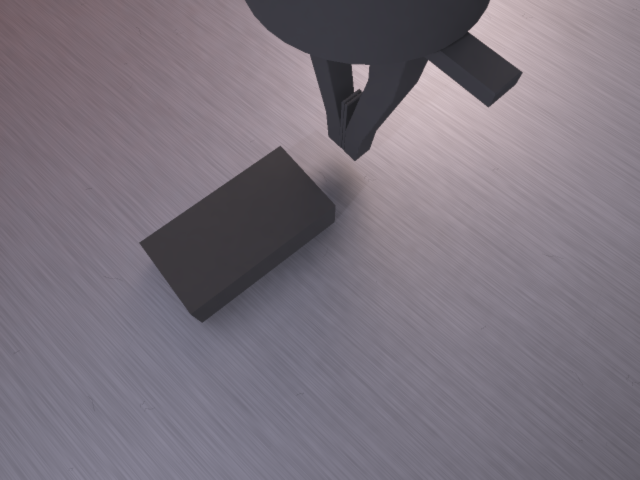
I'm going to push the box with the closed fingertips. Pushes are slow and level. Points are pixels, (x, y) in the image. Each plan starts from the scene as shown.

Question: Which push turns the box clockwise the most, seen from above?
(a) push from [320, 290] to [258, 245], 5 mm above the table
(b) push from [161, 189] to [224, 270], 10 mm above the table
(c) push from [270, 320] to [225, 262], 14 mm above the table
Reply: (c)

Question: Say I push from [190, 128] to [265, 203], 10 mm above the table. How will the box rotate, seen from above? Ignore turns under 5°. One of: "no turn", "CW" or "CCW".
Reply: CW

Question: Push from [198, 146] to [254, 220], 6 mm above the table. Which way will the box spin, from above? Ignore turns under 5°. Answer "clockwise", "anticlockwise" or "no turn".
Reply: clockwise

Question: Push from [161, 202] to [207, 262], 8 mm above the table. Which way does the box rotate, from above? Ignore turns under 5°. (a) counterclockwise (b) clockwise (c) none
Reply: a

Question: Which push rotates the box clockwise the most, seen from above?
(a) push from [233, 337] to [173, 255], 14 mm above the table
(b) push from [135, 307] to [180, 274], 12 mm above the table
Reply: (a)

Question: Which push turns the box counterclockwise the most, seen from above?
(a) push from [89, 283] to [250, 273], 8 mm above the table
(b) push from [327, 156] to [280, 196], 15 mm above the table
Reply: (a)

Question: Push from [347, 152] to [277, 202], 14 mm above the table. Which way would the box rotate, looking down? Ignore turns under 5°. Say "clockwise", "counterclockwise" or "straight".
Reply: straight

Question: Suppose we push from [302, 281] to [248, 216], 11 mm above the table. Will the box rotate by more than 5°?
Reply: Yes

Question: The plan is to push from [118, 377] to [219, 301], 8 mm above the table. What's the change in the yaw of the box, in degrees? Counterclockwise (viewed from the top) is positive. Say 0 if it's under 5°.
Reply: 6

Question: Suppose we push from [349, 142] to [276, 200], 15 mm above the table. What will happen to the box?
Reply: It slides along with almost no turn.
